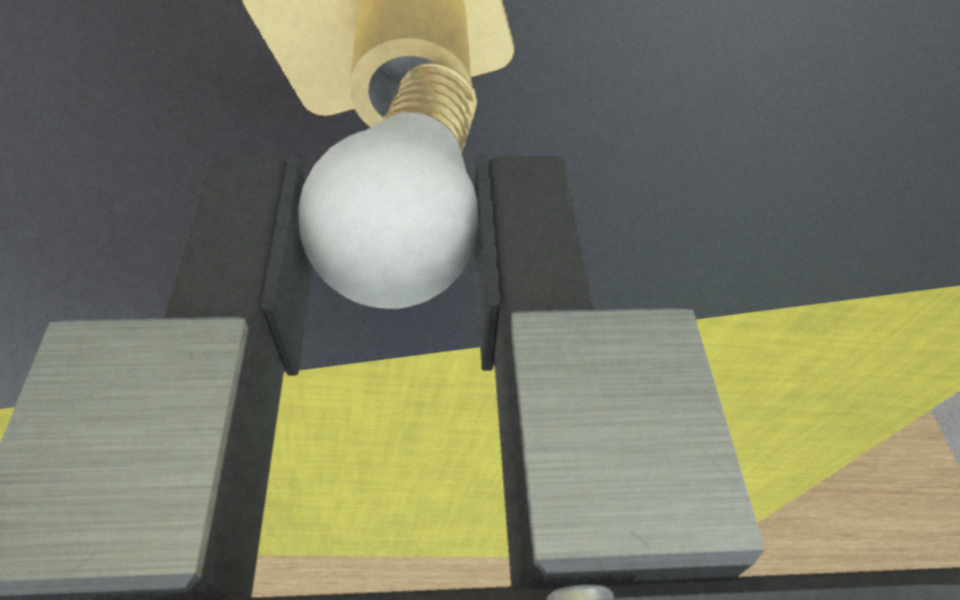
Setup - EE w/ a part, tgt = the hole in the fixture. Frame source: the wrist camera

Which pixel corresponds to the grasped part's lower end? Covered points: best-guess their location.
(439, 96)

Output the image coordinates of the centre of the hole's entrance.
(411, 93)

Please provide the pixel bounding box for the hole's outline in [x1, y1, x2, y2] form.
[368, 55, 453, 127]

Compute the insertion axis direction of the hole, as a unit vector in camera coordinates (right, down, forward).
[-0.05, -0.79, 0.61]

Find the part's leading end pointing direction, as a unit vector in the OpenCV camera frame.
[0.21, -0.77, 0.60]

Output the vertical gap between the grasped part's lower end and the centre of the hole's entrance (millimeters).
3.7 mm

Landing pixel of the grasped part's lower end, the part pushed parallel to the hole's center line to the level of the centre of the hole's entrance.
(438, 83)

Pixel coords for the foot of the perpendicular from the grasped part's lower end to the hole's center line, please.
(411, 106)

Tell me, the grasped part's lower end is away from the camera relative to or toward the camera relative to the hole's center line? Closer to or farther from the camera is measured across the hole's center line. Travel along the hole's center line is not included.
toward

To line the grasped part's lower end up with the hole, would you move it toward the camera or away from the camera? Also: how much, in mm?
away, 2.2 mm

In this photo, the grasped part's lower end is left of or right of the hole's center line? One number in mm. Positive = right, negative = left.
4.9

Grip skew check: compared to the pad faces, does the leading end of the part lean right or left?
right

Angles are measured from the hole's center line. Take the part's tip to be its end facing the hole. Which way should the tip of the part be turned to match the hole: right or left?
Left
